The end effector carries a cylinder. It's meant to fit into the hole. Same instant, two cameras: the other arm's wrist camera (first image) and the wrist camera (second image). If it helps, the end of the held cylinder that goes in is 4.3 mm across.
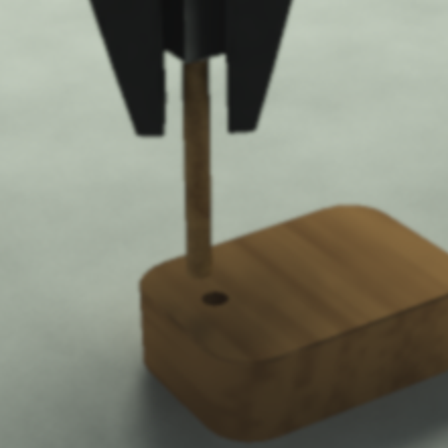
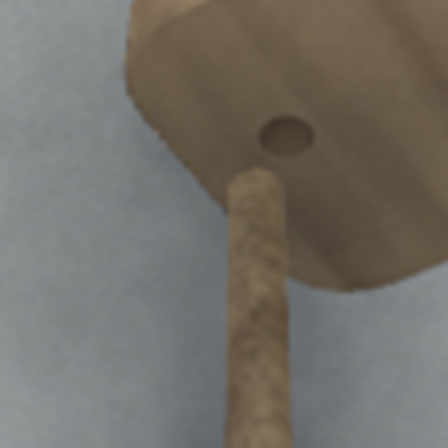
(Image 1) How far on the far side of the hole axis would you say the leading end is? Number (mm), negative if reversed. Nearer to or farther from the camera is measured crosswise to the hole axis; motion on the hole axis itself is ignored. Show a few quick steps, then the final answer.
Image 1: leading end at (199,272), hole at (215,298)
Image 2: leading end at (256,190), hole at (286,136)
Let g be the gap along the axis, d the offset away from image 1's camera, and s the offset to the right in image 1
s ≈ -2.5 mm
In image 1 it looks 4.4 mm out along the axis: 0.85 g + 0.53 d = 4.4
In image 2 it looks 3.5 mm out along the axis: 0.77 g - 0.64 d + 0.01 s = 3.5
Solving: g = 4.9 mm, d = 0.4 mm
=> 0.4

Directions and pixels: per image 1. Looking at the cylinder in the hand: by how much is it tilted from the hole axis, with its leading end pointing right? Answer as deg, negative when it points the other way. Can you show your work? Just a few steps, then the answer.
Leading end at (199,272)
30 mm back along its center line: (196,102)
If it were straight, that would be at (194,103)
The difference has a component of 1.3 px right
At about 6.56 px/mm, that's 1.3 / 6.56 = 0.2 mm
Its back end leans asin(0.2 / 30) = 0° that way
=> 0

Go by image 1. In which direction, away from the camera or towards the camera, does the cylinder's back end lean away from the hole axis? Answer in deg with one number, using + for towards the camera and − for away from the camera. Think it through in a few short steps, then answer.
Leading end at (199,272)
30 mm back along its center line: (196,102)
If it were straight, that would be at (194,103)
The difference has a component of 0.5 px away from the camera
At about 2.72 px/mm, that's 0.5 / 2.72 = 0.2 mm
Its back end leans asin(0.2 / 30) = 0° that way
=> 0

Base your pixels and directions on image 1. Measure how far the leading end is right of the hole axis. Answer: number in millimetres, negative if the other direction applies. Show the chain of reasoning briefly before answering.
Leading end at (199,272), hole at (215,298)
Gap along the axis ≈ 5.0 mm
Pushed straight in, it lands at (200,297)
Its miss has a component of 14.9 px left
Scale that way ≈ 6.01 px/mm
Offset = 14.9 / 6.01 = 2.5 mm
=> -2.5
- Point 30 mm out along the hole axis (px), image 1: (211,133)
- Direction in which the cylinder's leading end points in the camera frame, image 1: [0.08, 0.82, 0.57]
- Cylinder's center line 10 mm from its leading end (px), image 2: (257,321)
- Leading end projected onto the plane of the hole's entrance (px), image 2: (256,133)
